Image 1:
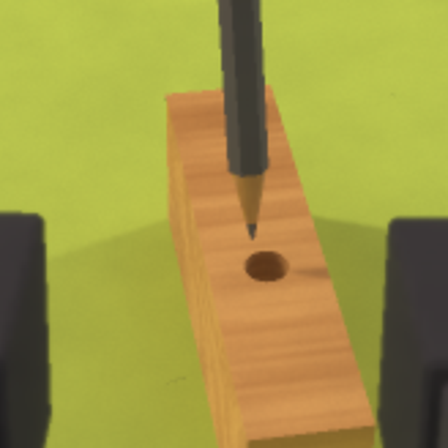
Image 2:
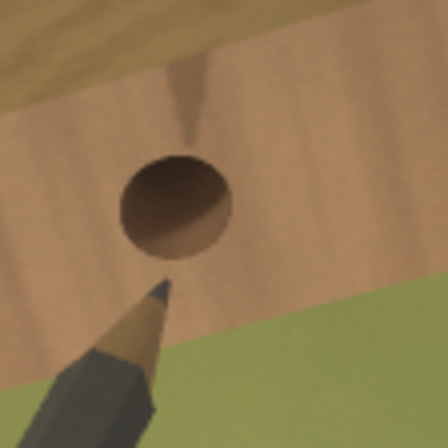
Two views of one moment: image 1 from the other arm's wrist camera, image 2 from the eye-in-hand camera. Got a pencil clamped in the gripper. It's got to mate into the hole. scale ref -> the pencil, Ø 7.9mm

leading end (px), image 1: (252, 238)
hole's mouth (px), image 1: (266, 266)
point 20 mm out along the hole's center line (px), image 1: (269, 189)
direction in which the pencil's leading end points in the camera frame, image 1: [0.06, 0.90, 0.44]
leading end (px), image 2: (166, 282)
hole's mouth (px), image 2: (175, 208)
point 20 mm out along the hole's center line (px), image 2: (179, 338)
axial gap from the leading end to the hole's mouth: 6.3 mm
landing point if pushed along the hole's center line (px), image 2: (165, 243)
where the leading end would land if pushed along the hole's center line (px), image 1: (251, 262)

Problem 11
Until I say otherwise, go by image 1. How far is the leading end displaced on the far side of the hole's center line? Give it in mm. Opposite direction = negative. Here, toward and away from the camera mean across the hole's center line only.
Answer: +1.0

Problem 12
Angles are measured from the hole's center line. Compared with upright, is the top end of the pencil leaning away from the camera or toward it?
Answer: away

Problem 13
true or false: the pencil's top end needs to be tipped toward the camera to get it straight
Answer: true

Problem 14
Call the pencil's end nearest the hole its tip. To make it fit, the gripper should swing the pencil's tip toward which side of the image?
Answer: Left

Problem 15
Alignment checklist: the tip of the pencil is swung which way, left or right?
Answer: right

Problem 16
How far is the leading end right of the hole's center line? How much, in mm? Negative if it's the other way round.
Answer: -3.0

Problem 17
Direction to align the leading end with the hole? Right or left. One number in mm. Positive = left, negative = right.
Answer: -3.0

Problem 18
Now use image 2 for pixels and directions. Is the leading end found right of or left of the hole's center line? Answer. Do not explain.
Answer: left
